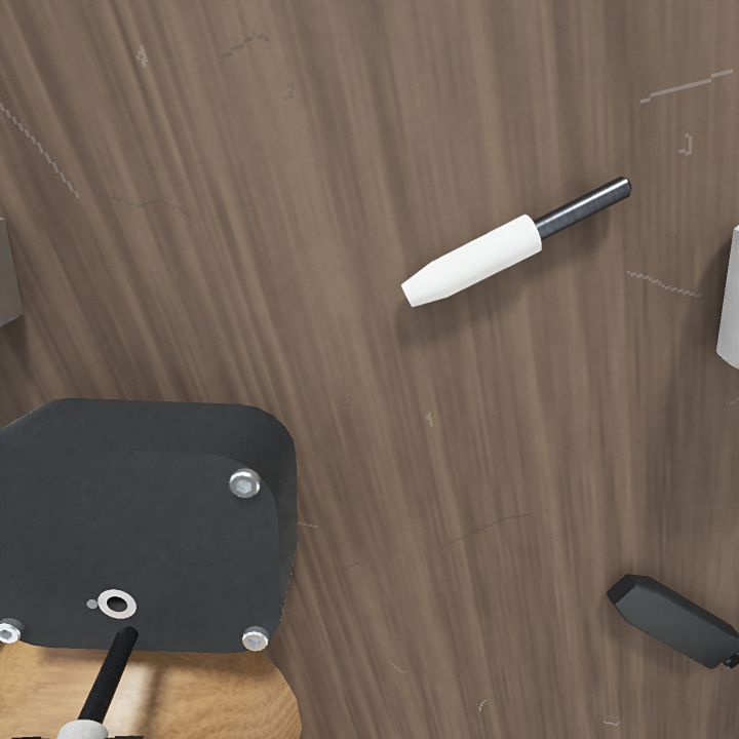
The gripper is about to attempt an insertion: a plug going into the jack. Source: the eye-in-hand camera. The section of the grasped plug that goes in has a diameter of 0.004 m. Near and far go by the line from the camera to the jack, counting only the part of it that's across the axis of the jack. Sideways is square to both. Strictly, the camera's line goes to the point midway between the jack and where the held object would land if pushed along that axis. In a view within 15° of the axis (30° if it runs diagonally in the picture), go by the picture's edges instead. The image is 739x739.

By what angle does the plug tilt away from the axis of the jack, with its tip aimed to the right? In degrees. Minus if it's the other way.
-7

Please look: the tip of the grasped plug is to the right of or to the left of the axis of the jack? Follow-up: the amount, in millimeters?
4.8 mm right

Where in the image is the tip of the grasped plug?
(128, 631)

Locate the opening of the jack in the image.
(117, 604)

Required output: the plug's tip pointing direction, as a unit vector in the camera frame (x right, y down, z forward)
[-0.11, -0.37, 0.92]

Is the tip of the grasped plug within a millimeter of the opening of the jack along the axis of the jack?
No

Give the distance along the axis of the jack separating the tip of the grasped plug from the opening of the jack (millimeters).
3.6

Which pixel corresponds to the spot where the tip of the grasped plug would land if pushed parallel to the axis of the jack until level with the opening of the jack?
(137, 616)
